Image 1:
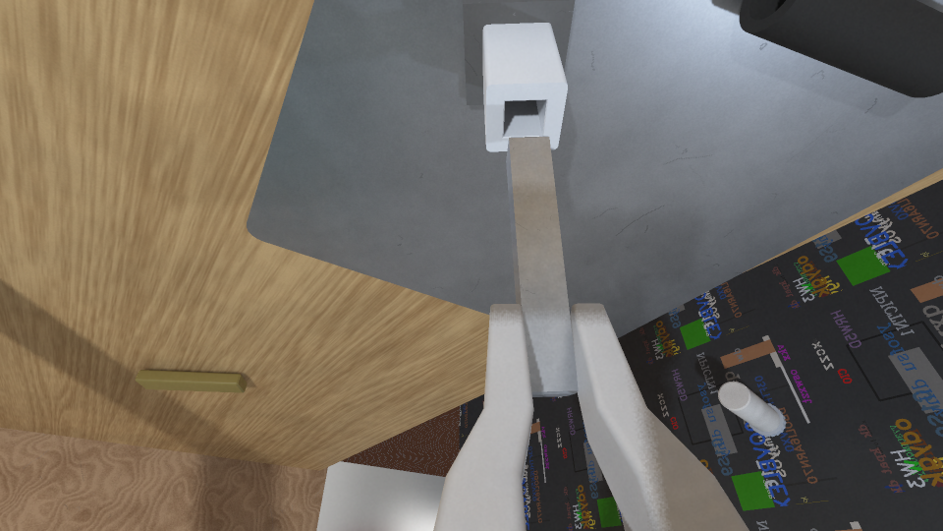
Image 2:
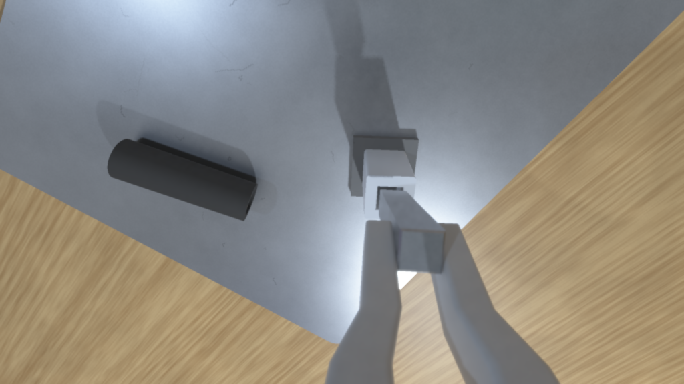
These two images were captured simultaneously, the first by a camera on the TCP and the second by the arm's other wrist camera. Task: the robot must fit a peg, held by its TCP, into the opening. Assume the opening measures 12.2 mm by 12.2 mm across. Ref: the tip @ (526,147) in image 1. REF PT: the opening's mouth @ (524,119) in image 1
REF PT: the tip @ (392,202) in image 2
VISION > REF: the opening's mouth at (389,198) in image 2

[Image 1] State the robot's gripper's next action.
Swing the peg's back end 2.4° right and 16.8° closer to the camera, pivoting on its tip. Move the peg 0.5 mm right and 2.8 mm closer to the camera. Then push it straight in.
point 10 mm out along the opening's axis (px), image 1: (527,139)
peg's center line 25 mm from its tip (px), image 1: (533,224)
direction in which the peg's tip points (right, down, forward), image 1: [-0.03, -0.94, 0.35]
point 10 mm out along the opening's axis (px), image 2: (391,208)
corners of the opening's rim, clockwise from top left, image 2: (377,186), (403,187), (401,210), (375,209)
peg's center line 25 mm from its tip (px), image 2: (399,214)
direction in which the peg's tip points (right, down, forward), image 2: [0.02, -0.15, 0.99]
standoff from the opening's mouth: 9.9 mm
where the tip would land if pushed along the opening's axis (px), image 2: (390,193)
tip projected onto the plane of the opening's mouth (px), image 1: (523,127)

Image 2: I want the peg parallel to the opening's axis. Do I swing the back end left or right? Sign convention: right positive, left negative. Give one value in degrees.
-3.6

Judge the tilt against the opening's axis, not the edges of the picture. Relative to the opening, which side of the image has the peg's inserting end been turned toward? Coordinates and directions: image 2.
Left
